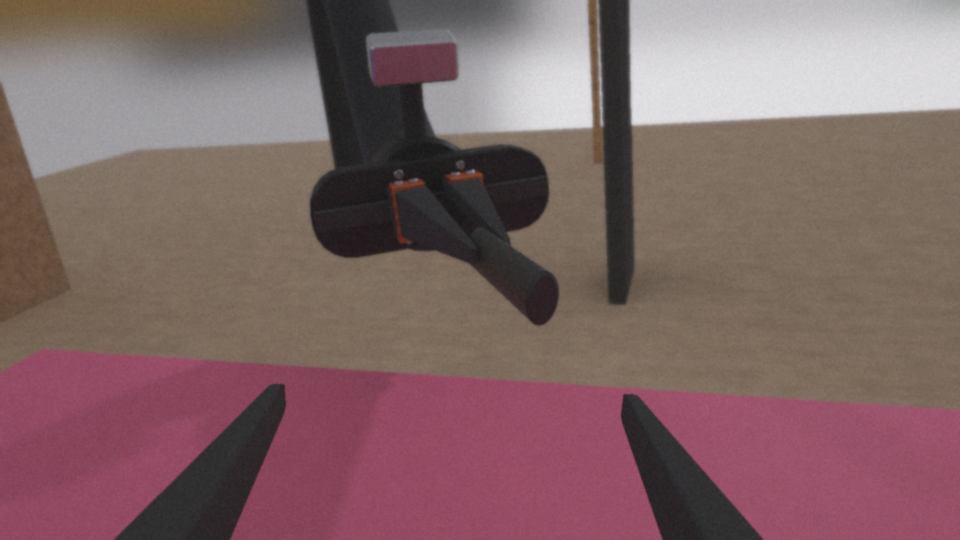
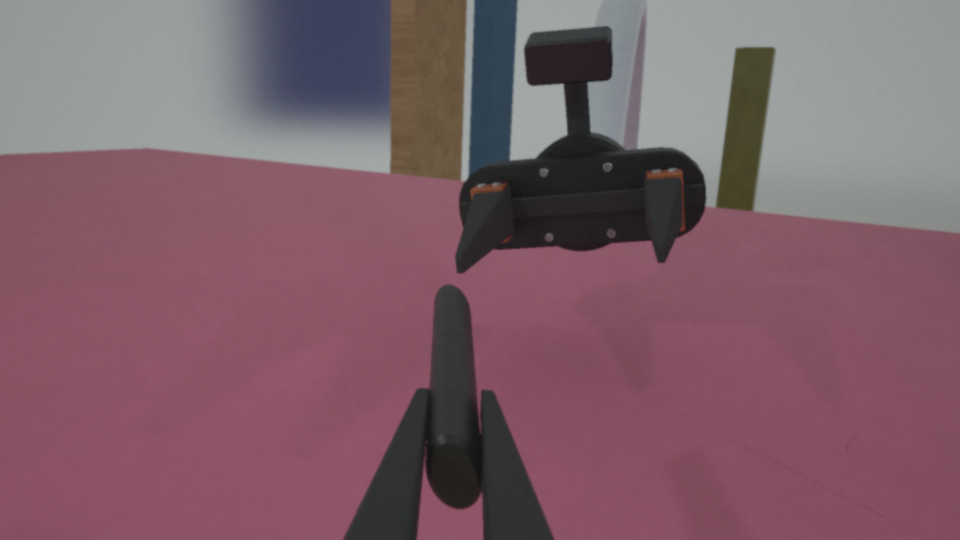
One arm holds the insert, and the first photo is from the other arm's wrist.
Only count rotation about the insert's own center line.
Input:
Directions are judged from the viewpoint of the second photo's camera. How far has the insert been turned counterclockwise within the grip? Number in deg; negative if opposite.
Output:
14.0
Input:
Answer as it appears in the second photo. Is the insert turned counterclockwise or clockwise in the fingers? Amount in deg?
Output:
counterclockwise, 14.0 degrees
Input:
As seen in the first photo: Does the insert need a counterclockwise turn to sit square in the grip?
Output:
yes
